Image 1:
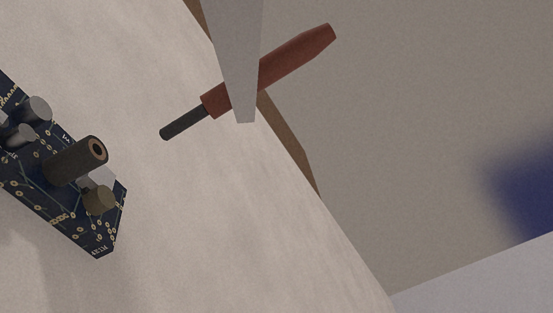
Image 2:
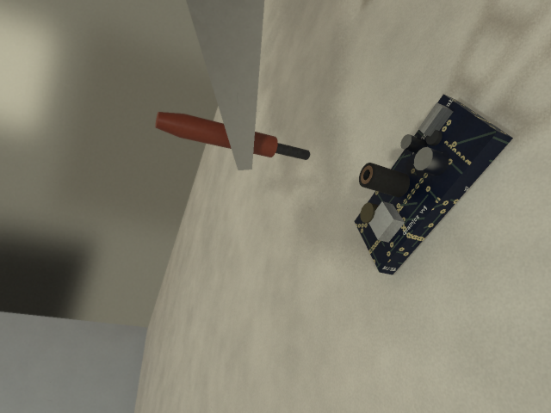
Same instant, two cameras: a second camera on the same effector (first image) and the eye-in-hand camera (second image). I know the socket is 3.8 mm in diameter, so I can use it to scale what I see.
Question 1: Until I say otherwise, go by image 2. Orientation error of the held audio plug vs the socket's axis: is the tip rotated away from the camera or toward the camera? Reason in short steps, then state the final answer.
If it were straight, the held audio plug would be seen about 67° from end-on
It's seen about 59° from end-on
Its rear end leans 67 - 59 = 8° toward the camera, so its tip points away from the camera
So: away
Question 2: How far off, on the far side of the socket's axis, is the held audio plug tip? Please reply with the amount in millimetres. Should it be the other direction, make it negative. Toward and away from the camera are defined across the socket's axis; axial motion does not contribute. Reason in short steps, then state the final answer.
Image 2: tip at x=308, y=155, socket at x=366, y=174
Image 1: tip at x=161, y=136, socket at x=97, y=149
Let g be the gap along the axis, d the offset away from image 2's camera, and s the offset downward in image 2
s ≈ -0.4 mm
In image 2 it looks 20.8 mm out along the axis: 0.84 g + 0.55 d = 20.8
In image 1 it looks 15.0 mm out along the axis: 0.86 g - 0.34 d + 0.38 s = 15.0
Solving: g = 20.3 mm, d = 6.8 mm
So: 6.8
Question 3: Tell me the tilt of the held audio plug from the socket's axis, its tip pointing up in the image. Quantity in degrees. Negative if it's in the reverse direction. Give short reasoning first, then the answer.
Tip at x=308, y=155
50 mm back along its center line: x=160, y=120
If it were straight, that would be at x=161, y=109
The difference has a component of 10.4 px down in the image
At about 3.46 px/mm, that's 10.4 / 3.46 = 3.0 mm
Its rear end leans asin(3.0 / 50) = 3° that way, so its tip points up in the image
So: 3
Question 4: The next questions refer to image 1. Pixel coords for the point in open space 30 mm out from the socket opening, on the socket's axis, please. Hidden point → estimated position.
x=188, y=99
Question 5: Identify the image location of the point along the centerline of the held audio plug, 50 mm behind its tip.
x=328, y=32
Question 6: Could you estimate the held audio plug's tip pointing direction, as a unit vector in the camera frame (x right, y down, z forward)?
[-0.85, 0.52, 0.07]
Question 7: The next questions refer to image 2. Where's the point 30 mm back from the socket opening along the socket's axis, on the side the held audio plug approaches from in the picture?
x=289, y=150
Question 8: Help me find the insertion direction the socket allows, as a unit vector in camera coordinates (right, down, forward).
[0.92, 0.23, 0.33]
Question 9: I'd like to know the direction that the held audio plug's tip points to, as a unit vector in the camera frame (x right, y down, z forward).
[0.89, 0.14, 0.44]
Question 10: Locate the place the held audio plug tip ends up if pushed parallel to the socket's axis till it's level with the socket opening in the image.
x=356, y=170
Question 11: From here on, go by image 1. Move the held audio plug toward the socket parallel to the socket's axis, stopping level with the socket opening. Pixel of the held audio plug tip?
x=98, y=169
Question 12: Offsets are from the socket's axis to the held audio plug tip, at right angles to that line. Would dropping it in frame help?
No
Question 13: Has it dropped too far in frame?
Yes
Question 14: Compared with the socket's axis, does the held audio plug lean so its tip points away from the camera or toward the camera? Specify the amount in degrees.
toward, 8°
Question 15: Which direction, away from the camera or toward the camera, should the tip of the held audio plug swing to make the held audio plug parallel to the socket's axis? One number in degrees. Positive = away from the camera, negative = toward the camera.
8
